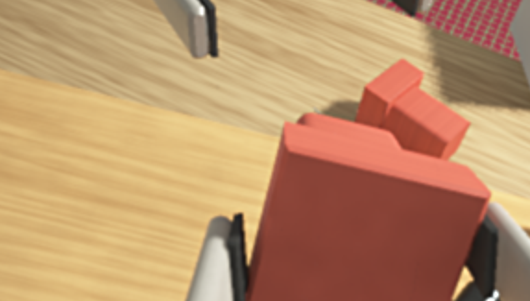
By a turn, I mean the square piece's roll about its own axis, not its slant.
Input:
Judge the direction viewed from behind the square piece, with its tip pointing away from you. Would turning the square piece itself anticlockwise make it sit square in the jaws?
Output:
yes
